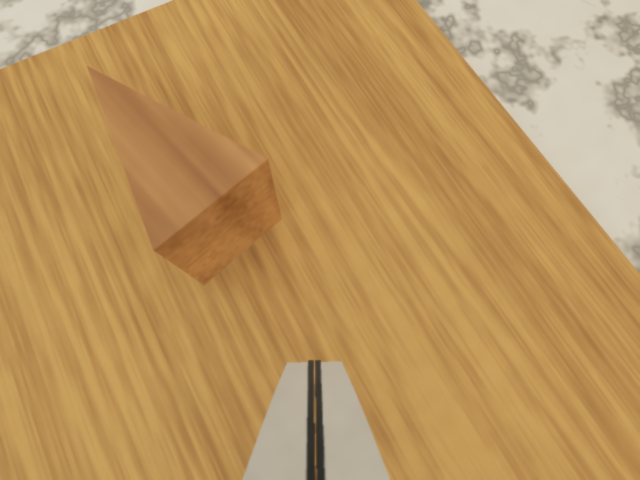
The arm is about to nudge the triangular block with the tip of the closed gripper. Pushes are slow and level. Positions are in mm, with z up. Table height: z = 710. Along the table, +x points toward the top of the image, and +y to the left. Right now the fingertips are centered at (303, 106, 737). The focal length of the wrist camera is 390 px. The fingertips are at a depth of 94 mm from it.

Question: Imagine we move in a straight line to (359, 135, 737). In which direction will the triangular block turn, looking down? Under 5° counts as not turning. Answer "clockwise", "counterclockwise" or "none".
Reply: counterclockwise
